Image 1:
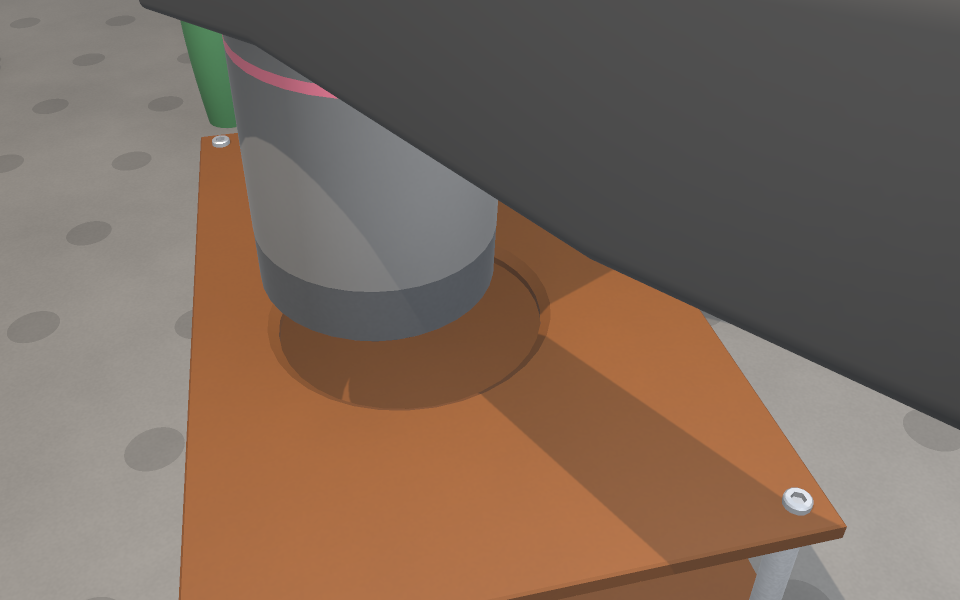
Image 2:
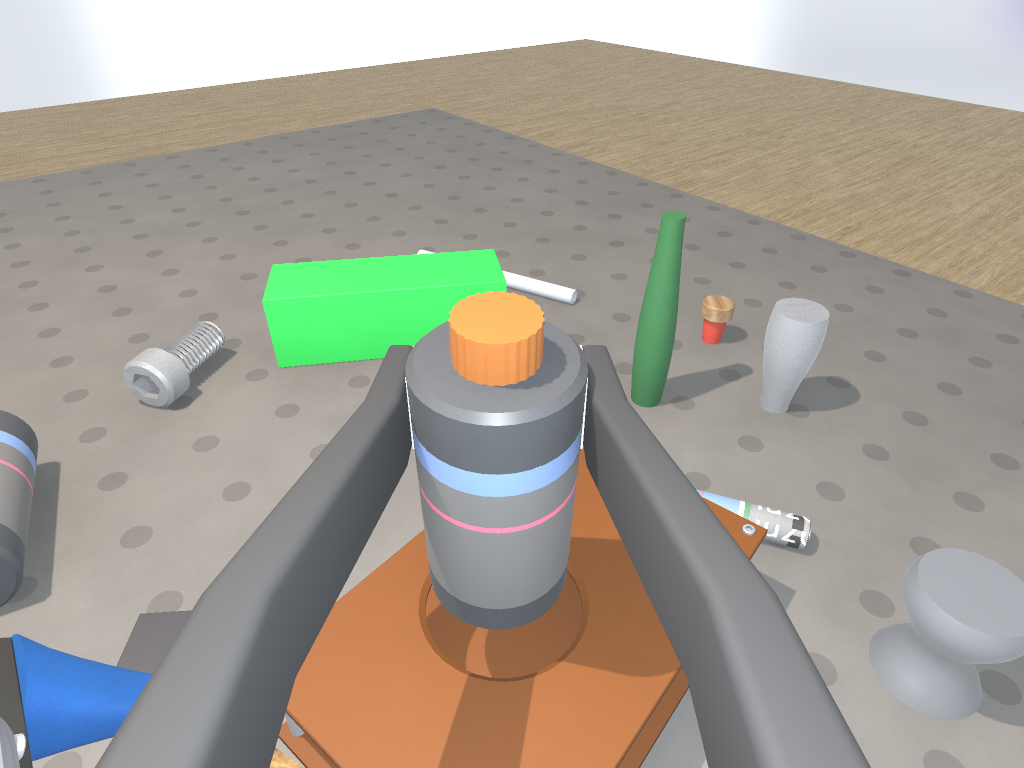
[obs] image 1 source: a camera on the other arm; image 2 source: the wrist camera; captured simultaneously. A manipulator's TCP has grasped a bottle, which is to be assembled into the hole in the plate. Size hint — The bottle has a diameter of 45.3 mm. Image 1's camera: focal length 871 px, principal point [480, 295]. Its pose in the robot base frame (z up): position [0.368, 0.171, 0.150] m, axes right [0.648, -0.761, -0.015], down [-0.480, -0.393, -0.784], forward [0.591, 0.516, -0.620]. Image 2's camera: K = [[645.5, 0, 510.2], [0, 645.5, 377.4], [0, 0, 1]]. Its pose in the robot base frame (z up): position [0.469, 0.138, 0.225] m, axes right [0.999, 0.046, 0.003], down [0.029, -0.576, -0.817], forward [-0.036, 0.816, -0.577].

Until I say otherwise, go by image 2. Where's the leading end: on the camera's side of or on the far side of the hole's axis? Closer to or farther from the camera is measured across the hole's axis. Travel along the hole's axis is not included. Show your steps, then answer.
Image 2: leading end at [498, 569], hole at [503, 600]
Image 1: leading end at [378, 269], hole at [410, 309]
Let g be the gap along the axis, d the offset away from image 2's camera, and s the offset to the right in image 2
s ≈ -1.7 mm
In image 2 it looks 9.7 mm out along the axis: 0.58 g + 0.81 d + 0.01 s = 9.7
In image 1 it looks -5.5 mm across the axis (right is positive): -0.73 d + 0.69 s = -5.5
Solving: g = 8.5 mm, d = 5.9 mm
Final answer: far side
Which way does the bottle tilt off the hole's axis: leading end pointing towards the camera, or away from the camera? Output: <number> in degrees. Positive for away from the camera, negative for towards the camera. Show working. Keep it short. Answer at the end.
If it were straight, the bottle would be seen about 38° from end-on
It's seen about 34° from end-on
Its tail end leans 38 - 34 = 4° towards the camera, so its leading end points away from the camera
Final answer: 4
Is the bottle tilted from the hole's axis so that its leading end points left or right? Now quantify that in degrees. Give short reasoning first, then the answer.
Leading end at [498, 569]
50 mm back along its center line: [497, 466]
If it were straight, that would be at [497, 458]
The difference has a component of 0.5 px right
At about 3.48 px/mm, that's 0.5 / 3.48 = 0.1 mm
Its tail end leans asin(0.1 / 50) = 0° that way
Final answer: 0°
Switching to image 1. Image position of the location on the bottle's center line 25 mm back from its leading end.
[373, 160]
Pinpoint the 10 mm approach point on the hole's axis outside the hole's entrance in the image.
[406, 269]
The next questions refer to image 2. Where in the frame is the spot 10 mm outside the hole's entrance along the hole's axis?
[503, 581]
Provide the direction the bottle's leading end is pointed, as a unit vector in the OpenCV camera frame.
[-0.01, 0.78, 0.63]
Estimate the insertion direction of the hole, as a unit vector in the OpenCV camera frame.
[0.00, 0.82, 0.58]
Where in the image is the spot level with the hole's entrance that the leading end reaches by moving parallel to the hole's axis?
[498, 585]
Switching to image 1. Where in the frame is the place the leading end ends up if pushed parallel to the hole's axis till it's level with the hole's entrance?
[382, 302]
